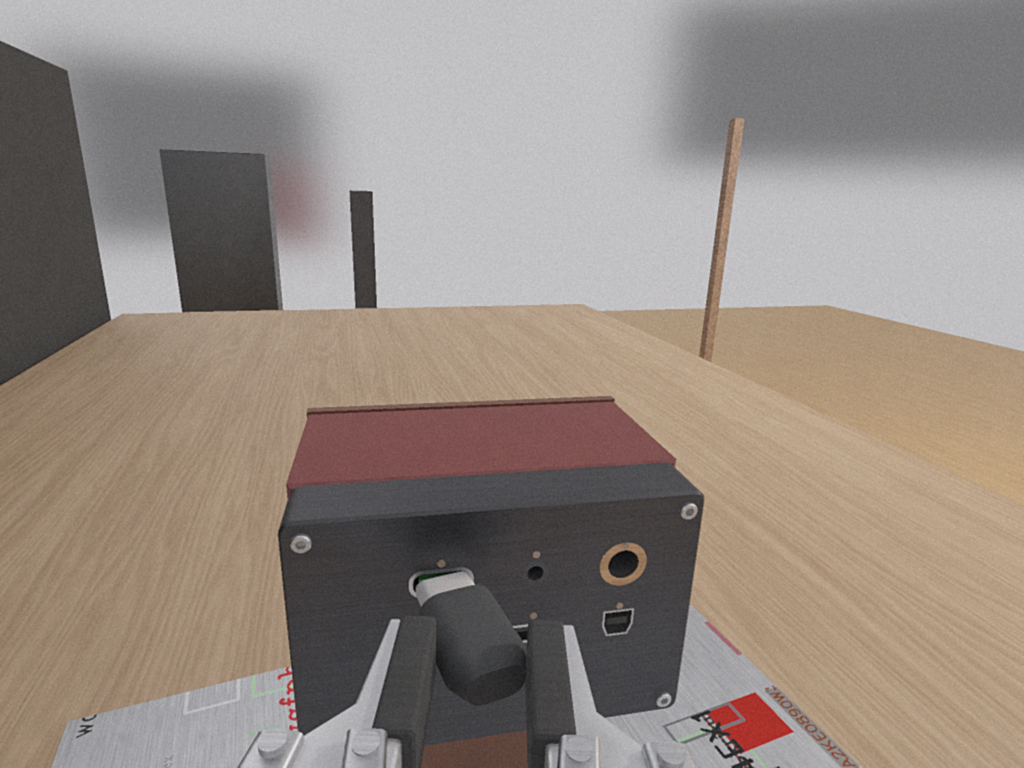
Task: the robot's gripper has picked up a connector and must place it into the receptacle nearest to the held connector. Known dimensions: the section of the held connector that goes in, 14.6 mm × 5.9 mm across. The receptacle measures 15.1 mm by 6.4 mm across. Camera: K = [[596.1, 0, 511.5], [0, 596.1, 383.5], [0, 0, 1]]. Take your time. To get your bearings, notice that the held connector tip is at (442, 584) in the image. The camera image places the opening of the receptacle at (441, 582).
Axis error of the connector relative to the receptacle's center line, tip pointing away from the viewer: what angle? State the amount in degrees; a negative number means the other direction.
-2

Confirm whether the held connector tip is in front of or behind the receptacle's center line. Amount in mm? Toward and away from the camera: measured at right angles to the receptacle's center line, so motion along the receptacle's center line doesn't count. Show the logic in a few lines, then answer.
Tip at (442, 584), receptacle at (441, 582)
Gap along the axis ≈ 1.7 mm
Pushed straight in, it lands at (442, 580)
Its miss has a component of 1.6 px toward the viewer
Scale that way ≈ 3.18 px/mm
Offset = 1.6 / 3.18 = 0.5 mm
Answer: 0.5 mm in front

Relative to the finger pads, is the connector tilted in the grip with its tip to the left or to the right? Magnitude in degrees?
25° left

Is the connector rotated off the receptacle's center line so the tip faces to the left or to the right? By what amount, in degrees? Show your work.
Tip at (442, 584)
30 mm back along its center line: (485, 664)
If it were straight, that would be at (455, 670)
The difference has a component of 30.8 px to the right
At about 4.66 px/mm, that's 30.8 / 4.66 = 6.6 mm
Its tail end leans asin(6.6 / 30) = 13° that way, so its tip points to the left
Answer: 13° left

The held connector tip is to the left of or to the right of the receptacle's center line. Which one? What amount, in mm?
0.2 mm right

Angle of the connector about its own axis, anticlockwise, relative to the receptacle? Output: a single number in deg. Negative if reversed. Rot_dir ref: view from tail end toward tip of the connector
-1

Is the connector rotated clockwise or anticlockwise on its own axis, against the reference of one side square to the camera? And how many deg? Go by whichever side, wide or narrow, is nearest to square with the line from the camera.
24° clockwise
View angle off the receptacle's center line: 36°
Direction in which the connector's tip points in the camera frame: [-0.42, -0.29, 0.86]
